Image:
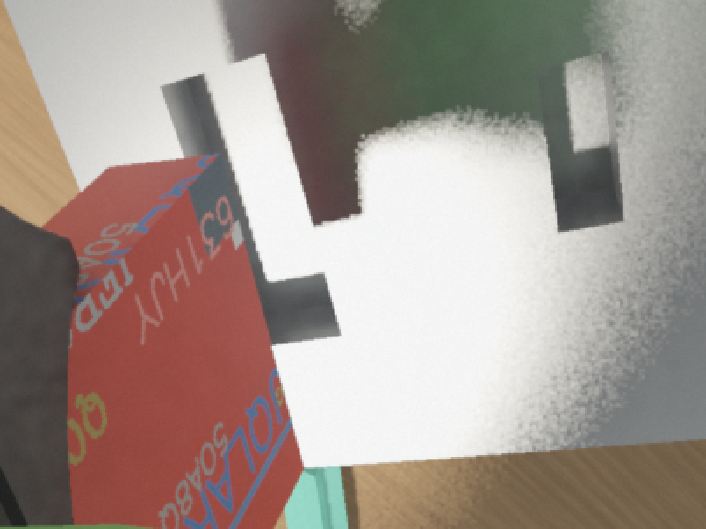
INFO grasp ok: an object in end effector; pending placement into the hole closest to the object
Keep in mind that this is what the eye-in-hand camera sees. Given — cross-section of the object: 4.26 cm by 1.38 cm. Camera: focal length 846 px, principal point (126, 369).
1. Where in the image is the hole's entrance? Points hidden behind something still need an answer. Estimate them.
(255, 217)
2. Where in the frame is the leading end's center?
(217, 322)
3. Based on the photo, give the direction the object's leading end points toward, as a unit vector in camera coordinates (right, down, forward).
[0.47, -0.59, 0.65]
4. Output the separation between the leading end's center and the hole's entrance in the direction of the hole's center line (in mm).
29.6
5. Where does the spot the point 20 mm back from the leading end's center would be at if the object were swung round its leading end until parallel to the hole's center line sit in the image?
(170, 424)
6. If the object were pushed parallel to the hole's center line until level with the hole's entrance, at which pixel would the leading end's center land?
(265, 217)
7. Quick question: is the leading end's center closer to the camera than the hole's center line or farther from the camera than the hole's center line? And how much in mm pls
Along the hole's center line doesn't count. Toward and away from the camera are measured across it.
0.6 mm closer
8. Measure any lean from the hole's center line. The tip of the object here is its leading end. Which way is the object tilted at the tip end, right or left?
Right
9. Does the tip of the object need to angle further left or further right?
Further left
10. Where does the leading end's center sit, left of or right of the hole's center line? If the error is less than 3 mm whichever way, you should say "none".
none
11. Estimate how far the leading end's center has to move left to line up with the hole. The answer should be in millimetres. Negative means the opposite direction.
1.2
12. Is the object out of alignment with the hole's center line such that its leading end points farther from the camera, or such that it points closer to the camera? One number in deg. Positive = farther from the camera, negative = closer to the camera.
-8
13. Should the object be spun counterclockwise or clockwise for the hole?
Counterclockwise
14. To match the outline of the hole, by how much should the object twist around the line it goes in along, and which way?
Anticlockwise, 4°.
